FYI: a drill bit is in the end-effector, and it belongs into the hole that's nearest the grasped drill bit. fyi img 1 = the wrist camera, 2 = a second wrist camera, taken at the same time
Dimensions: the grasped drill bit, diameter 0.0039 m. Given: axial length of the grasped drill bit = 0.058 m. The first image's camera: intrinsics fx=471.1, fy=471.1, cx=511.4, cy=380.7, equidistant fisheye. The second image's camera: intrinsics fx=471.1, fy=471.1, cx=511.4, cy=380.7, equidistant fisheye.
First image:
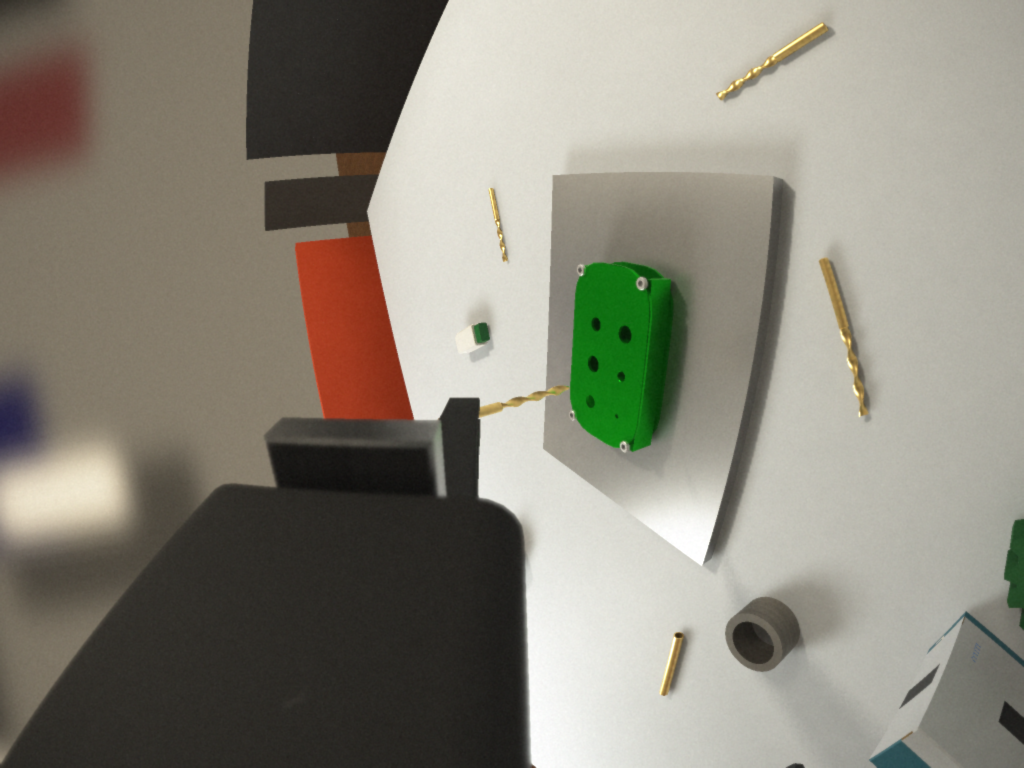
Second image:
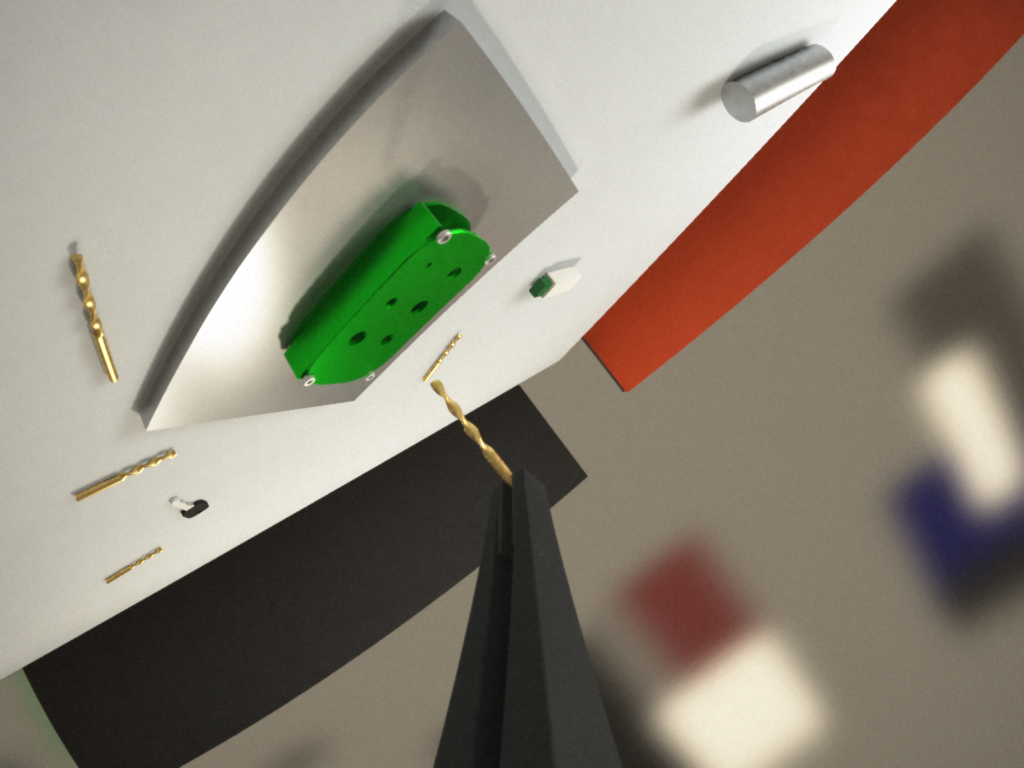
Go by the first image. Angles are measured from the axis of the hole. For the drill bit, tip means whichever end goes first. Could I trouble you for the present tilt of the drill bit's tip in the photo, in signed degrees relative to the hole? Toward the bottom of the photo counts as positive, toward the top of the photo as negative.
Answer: -2°
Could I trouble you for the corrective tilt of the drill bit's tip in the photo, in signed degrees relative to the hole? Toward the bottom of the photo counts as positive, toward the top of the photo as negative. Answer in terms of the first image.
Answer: +2°
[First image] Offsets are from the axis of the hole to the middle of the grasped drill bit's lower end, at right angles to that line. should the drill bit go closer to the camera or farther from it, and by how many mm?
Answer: farther from the camera, 4 mm
